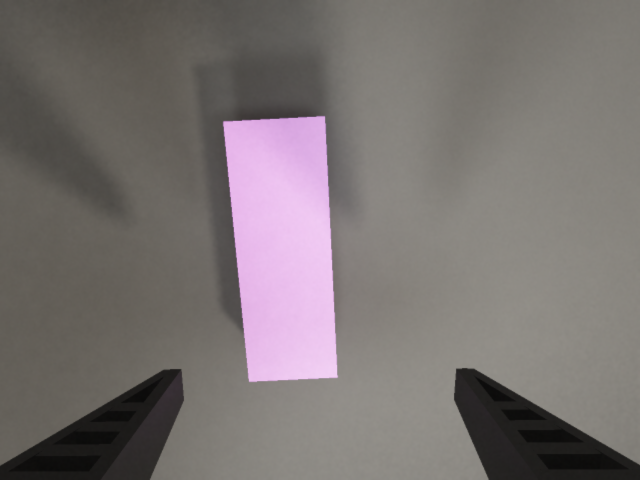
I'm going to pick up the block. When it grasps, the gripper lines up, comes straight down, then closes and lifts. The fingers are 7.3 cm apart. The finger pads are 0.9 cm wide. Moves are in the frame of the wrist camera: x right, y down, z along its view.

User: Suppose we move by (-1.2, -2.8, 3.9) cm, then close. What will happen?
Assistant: It's held firmly, and lifts cleanly.

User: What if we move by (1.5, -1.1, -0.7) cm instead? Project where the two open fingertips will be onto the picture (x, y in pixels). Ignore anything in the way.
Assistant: (235, 349) and (523, 348)

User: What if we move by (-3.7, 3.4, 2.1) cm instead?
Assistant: (87, 471) and (318, 470)

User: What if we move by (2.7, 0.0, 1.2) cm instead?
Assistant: (287, 371) and (534, 370)

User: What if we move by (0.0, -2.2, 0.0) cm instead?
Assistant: (182, 302) and (454, 301)

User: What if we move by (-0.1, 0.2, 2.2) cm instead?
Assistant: (202, 369) and (431, 368)

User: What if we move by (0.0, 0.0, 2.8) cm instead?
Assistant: (209, 356) and (429, 356)

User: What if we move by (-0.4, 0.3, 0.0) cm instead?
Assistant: (169, 395) and (441, 394)
